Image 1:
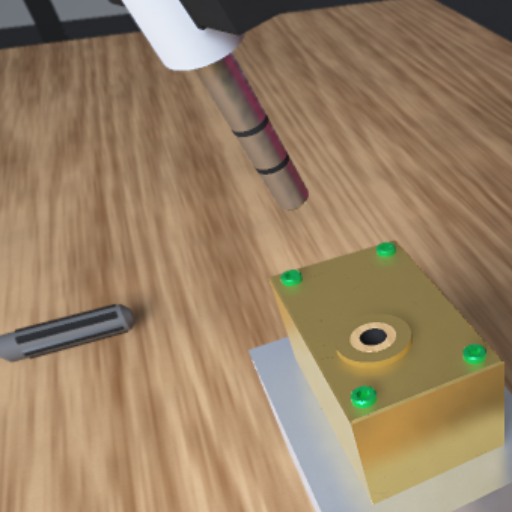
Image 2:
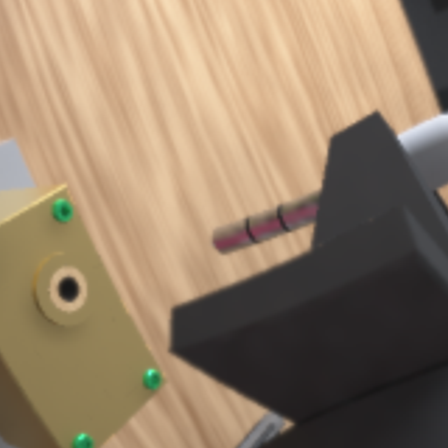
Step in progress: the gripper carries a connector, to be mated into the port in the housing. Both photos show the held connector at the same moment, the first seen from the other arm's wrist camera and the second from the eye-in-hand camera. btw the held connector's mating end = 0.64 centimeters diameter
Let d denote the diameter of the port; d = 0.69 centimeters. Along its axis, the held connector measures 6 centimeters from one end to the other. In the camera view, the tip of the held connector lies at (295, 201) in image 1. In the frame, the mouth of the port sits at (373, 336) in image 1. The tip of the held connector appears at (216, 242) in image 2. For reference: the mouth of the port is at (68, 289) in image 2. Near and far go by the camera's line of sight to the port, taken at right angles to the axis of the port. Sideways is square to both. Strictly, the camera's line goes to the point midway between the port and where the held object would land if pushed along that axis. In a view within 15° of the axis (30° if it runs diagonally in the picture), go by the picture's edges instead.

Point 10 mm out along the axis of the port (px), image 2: (94, 291)
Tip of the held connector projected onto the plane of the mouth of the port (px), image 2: (88, 248)
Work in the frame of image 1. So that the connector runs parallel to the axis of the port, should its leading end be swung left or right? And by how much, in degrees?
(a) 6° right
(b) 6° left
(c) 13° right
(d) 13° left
d
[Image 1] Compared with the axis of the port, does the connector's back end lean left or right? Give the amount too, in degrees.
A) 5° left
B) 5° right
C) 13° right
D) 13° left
D
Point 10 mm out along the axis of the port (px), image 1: (366, 305)
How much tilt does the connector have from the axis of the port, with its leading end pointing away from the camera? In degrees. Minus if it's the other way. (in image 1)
10
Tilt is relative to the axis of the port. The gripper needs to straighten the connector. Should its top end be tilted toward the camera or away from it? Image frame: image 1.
away
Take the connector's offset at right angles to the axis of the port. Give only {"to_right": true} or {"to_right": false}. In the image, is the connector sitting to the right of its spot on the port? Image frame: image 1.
{"to_right": false}
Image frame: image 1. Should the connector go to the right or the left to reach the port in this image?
The right
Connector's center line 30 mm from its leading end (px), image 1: (203, 44)
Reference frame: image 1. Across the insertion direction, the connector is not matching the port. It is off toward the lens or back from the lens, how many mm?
Toward the lens, 8.3 mm.
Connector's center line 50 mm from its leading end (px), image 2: (436, 153)
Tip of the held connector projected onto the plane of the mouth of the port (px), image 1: (339, 365)
